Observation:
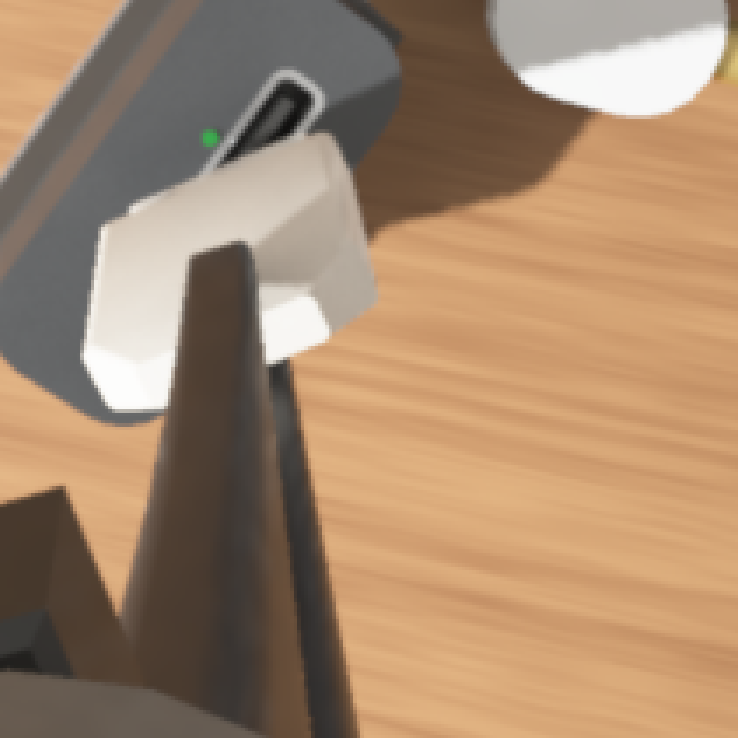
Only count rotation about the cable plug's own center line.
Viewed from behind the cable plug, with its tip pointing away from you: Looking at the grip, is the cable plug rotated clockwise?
no
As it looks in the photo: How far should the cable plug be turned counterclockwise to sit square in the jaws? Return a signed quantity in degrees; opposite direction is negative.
-6
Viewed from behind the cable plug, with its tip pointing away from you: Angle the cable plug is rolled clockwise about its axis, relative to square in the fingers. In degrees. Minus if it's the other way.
-6
